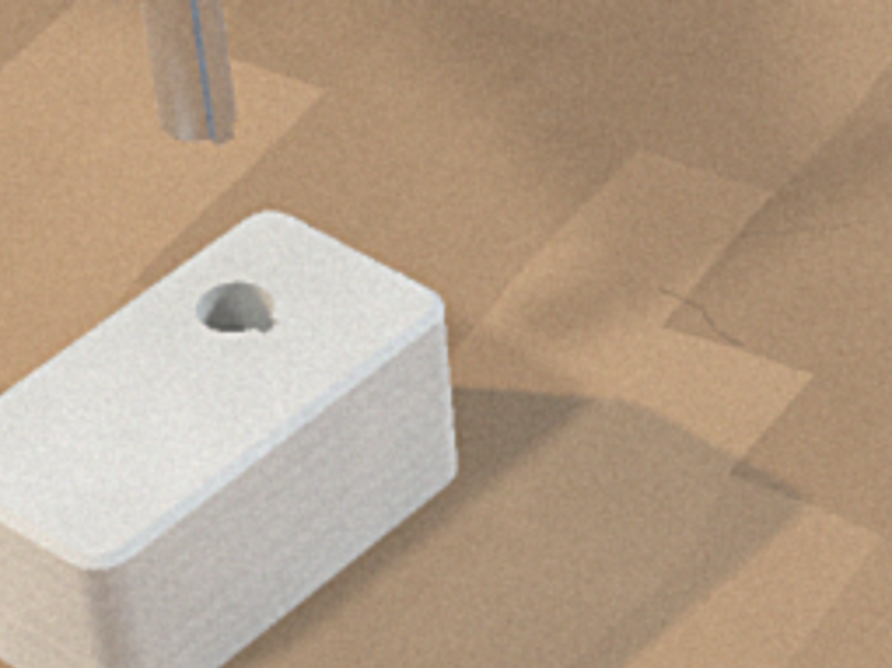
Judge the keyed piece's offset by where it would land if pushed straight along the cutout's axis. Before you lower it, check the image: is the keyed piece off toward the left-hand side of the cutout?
Yes
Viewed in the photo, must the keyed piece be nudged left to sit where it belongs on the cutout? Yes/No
No
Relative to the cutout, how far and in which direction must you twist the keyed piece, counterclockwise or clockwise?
Twist it 13° counterclockwise.
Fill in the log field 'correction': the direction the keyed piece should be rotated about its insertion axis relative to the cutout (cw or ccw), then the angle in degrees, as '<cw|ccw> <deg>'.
ccw 13
